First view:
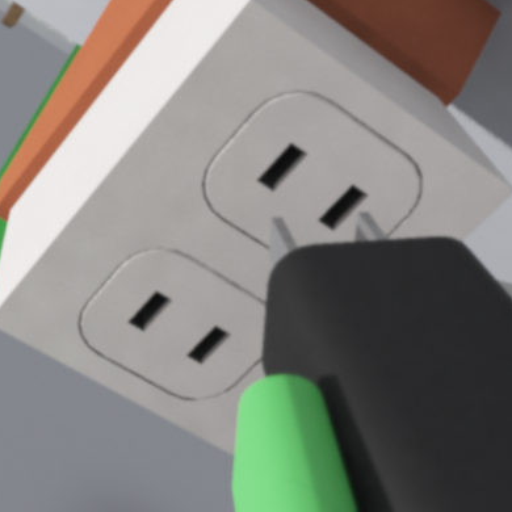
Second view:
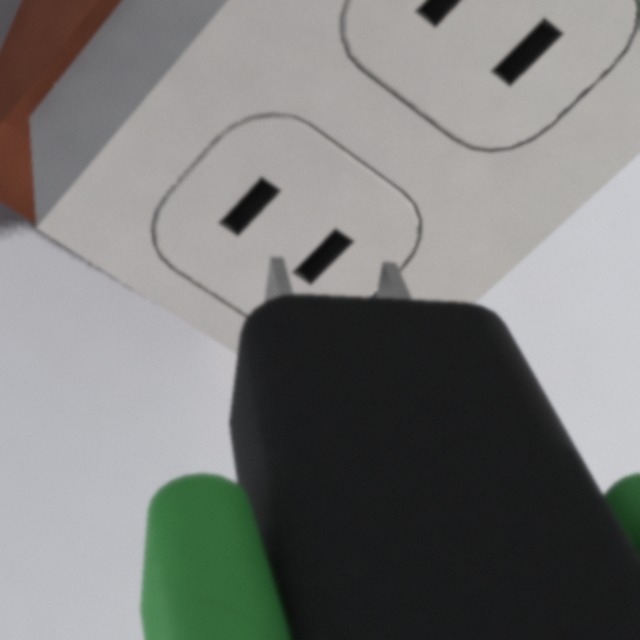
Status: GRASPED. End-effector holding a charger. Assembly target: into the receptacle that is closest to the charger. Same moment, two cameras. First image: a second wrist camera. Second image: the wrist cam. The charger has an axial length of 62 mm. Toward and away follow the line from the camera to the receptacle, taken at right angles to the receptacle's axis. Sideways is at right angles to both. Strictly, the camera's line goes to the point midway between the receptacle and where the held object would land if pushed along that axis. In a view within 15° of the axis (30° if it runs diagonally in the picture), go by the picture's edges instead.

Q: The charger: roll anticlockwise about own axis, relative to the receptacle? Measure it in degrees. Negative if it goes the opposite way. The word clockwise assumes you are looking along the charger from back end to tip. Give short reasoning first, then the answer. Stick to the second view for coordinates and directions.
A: Across its tip, its midline runs from (266, 277) to (390, 283)
Matched to the receptacle, that would run from (282, 247) to (372, 311)
So it's rolled about 36° anticlockwise
Answer: 36
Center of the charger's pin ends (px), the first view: (317, 231)
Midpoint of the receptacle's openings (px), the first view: (312, 187)
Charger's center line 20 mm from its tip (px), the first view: (368, 319)
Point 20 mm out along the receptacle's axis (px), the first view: (344, 263)
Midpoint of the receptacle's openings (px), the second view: (286, 232)
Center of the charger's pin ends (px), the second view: (328, 280)
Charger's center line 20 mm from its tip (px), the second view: (365, 392)
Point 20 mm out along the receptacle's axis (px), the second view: (332, 322)
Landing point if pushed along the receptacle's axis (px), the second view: (301, 229)
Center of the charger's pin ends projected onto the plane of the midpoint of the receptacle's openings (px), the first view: (301, 189)
